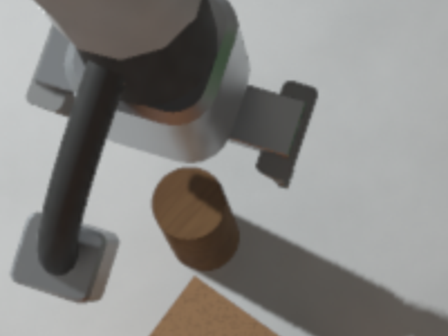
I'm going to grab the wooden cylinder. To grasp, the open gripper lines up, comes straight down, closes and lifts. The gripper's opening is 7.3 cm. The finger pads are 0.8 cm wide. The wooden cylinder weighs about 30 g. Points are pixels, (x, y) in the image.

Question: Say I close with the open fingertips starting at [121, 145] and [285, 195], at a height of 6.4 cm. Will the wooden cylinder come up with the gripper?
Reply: No.
